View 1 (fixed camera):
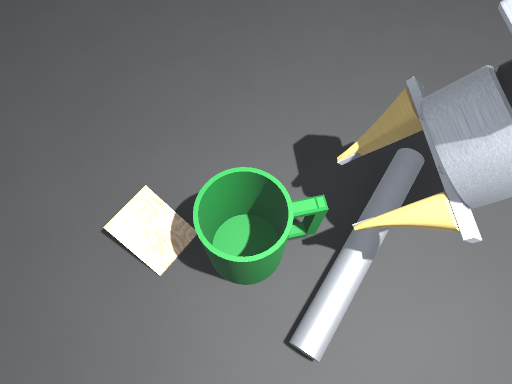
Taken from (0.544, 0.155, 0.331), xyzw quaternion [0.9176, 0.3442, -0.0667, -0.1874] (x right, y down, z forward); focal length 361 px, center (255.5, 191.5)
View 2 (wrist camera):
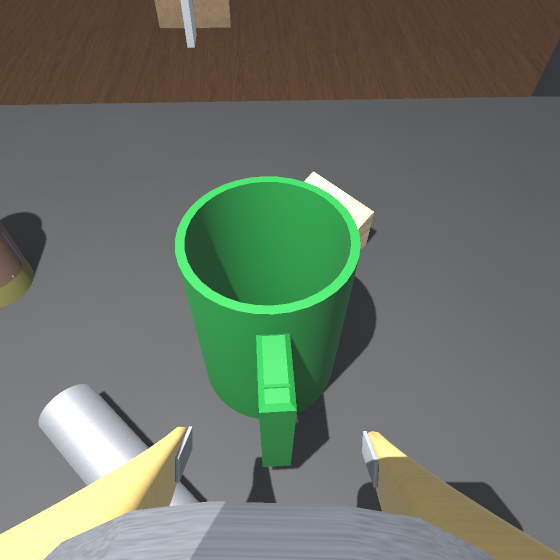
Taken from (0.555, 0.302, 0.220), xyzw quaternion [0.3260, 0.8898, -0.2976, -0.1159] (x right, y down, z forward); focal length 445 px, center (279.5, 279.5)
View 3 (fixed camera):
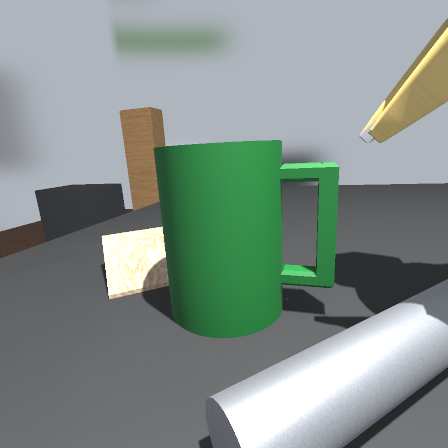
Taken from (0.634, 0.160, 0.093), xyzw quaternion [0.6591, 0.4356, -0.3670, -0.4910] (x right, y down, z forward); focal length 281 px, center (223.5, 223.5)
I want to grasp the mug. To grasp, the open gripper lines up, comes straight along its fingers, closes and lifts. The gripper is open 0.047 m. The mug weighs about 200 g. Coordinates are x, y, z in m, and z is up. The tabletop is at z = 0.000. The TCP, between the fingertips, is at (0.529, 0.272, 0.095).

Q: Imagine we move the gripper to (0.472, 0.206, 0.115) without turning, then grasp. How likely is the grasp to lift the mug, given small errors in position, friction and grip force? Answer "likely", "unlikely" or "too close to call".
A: unlikely
